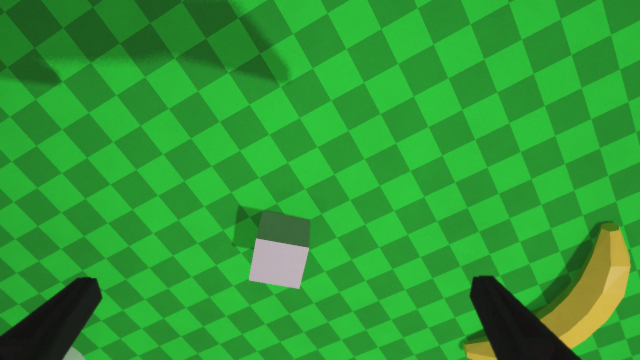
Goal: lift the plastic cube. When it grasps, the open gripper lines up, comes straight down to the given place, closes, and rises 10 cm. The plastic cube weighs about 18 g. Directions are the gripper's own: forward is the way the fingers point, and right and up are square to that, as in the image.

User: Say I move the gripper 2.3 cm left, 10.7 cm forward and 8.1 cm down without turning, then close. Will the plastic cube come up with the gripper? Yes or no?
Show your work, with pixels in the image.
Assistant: Open fingertips: (181, 272) and (349, 271)
Their height above the table: 1.6 cm
Way in: clear.
The fingers overlap it by 1.2 cm from their tips.
They only catch its edge, so the first finger pushes it aside.
Answer: No

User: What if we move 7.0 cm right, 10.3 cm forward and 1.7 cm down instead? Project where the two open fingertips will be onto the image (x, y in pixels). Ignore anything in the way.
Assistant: (352, 172) and (547, 170)

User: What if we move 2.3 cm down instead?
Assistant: (118, 351) and (457, 350)
